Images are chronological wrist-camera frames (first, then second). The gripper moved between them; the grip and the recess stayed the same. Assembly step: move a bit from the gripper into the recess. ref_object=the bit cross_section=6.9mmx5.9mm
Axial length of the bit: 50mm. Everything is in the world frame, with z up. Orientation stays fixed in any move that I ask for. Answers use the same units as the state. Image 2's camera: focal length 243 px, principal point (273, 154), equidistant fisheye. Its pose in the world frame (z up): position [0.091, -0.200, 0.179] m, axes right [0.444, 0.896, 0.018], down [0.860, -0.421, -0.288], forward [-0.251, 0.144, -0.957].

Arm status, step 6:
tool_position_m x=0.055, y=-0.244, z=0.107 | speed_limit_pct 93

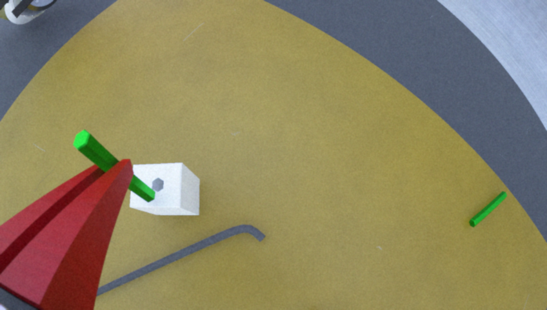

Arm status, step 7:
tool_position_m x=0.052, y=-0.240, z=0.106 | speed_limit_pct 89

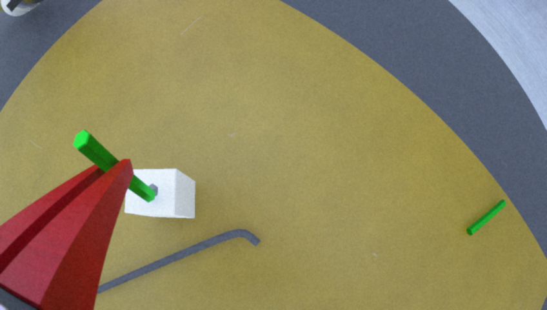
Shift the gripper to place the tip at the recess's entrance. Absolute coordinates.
x=0.050, y=-0.239, z=0.104

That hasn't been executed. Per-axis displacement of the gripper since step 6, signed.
x=-0.003, y=0.004, z=-0.001

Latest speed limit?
89%

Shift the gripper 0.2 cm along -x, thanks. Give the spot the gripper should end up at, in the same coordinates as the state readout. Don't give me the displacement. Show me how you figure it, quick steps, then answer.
Now at x=0.052, y=-0.240, z=0.106
Move by x=-0.002, y=0.000, z=0.000
x: 0.052 - 0.002 = 0.050
y: -0.240 + 0.000 = -0.240
z: 0.106 + 0.000 = 0.106
Answer: x=0.050, y=-0.240, z=0.106
